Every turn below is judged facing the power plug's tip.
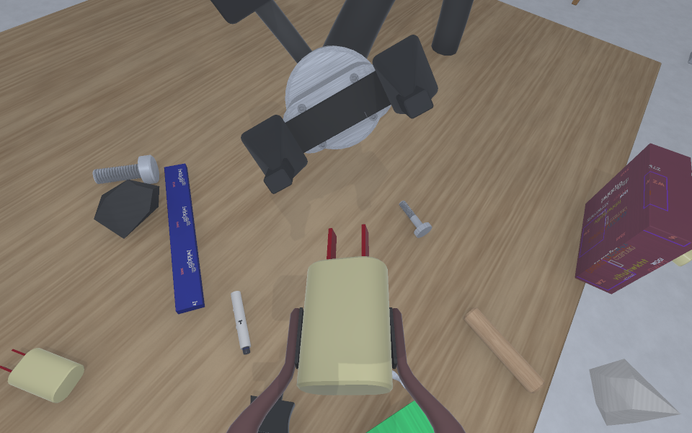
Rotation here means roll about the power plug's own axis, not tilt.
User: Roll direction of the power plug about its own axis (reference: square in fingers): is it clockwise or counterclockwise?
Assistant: Clockwise
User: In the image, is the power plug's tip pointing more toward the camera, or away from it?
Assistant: Away
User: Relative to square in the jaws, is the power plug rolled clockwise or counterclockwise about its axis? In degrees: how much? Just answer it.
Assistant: 14 degrees clockwise
